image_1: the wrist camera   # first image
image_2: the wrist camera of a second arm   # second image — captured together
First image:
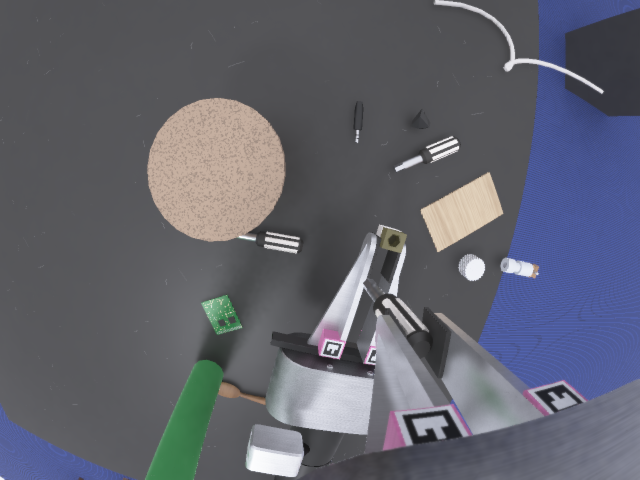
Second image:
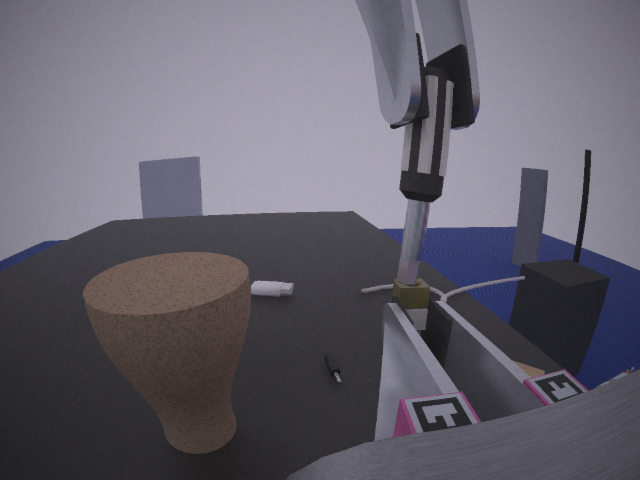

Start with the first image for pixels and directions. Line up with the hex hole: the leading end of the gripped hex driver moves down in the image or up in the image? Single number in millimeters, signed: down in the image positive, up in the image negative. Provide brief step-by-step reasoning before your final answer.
Tip at [368, 283], hex hole at [394, 241]
Gap along the axis ≈ 11.0 mm
Pushed straight in, it lands at [365, 278]
Its miss has a component of 36.6 px down in the image
Scale that way ≈ 1.37 px/mm
Offset = 36.6 / 1.37 = 26.7 mm
So: -26.7
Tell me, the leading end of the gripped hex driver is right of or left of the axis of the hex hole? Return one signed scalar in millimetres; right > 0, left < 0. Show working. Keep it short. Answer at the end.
Tip at [368, 283], hex hole at [394, 241]
Gap along the axis ≈ 11.0 mm
Pushed straight in, it lands at [365, 278]
Its miss has a component of 27.7 px left
Scale that way ≈ 1.36 px/mm
Offset = 27.7 / 1.36 = 20.4 mm
So: -20.4
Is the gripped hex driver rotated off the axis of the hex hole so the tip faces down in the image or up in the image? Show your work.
Tip at [368, 283]
50 mm back along its center line: [395, 317]
If it were straight, that would be at [388, 313]
The difference has a component of 4.9 px down in the image
At about 1.69 px/mm, that's 4.9 / 1.69 = 2.9 mm
Its rear end leans asin(2.9 / 50) = 3° that way, so its tip points up in the image
So: Up
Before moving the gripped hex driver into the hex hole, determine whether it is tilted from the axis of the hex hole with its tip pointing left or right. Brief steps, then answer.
Tip at [368, 283]
50 mm back along its center line: [395, 317]
If it were straight, that would be at [388, 313]
The difference has a component of 7.5 px right
At about 1.77 px/mm, that's 7.5 / 1.77 = 4.2 mm
Its rear end leans asin(4.2 / 50) = 5° that way, so its tip points left
So: Left
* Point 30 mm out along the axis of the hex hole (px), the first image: [408, 251]
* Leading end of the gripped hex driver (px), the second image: [406, 282]
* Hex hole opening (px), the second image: [411, 283]
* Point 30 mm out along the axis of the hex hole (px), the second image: [415, 223]
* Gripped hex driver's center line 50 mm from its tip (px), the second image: [425, 152]
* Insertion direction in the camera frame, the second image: [0.00, 0.98, 0.19]
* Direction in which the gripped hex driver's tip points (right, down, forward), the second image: [-0.10, 0.97, 0.23]
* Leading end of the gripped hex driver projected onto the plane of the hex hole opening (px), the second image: [403, 308]
